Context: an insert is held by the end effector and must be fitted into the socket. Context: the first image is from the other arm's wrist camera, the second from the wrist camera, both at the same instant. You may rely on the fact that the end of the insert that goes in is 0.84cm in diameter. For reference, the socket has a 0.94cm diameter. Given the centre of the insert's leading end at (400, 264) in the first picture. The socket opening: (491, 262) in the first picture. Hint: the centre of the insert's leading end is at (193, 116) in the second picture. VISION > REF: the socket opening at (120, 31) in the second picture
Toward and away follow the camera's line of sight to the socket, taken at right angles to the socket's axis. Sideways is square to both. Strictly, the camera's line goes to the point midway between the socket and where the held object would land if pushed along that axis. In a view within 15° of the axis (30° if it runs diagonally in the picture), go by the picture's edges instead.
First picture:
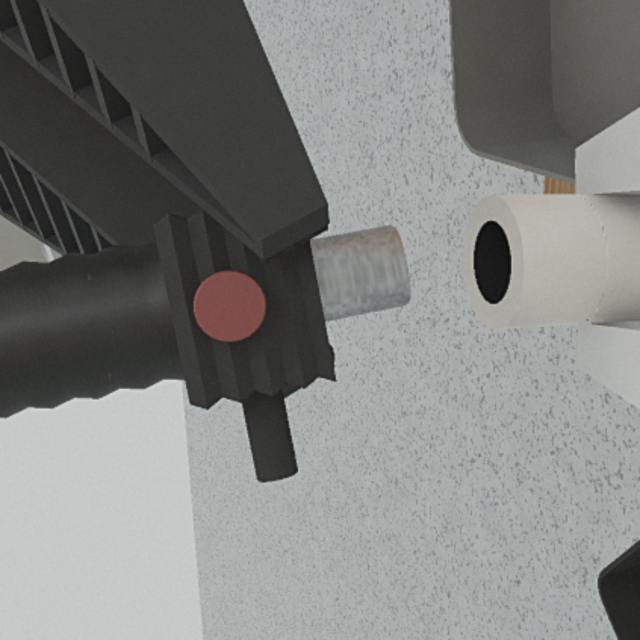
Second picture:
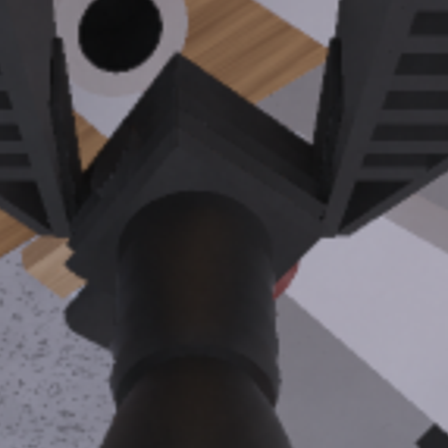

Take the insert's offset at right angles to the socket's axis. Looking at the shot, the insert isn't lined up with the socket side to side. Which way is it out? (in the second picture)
Right

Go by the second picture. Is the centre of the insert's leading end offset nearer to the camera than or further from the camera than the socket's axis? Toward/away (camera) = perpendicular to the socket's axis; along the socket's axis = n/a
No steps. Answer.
Further

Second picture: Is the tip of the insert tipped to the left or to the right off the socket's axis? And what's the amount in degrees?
Right, 14.4°

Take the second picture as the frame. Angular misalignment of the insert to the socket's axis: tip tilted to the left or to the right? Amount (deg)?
Right, 14.4°

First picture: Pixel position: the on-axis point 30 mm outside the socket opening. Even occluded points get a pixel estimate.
(223, 271)

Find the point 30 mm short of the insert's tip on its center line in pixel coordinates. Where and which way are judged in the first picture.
(96, 323)

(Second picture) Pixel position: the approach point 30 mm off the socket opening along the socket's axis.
(196, 193)

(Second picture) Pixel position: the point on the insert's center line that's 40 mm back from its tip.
(195, 390)

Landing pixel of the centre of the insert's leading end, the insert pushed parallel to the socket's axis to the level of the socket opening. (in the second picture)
(161, 52)

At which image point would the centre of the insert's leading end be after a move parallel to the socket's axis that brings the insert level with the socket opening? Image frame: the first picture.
(514, 260)
